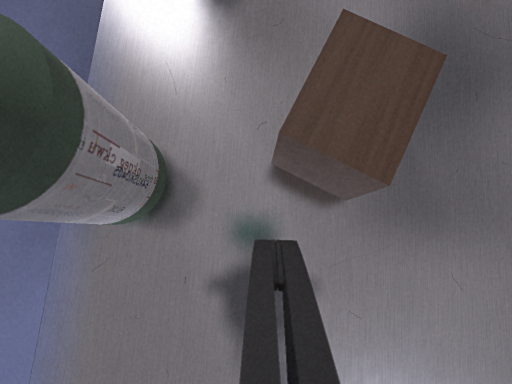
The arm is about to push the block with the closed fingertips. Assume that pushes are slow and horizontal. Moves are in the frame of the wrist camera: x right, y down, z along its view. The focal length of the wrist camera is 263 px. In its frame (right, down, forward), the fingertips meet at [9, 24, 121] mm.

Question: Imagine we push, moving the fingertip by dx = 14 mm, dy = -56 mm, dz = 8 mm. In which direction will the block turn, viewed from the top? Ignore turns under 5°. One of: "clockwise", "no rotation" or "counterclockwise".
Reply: clockwise

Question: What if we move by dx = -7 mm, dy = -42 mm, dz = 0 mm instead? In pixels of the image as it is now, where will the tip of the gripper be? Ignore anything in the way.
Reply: [259, 152]

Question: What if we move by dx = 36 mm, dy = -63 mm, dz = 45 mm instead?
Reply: [326, 128]

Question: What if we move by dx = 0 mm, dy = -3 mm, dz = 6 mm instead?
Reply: [274, 234]
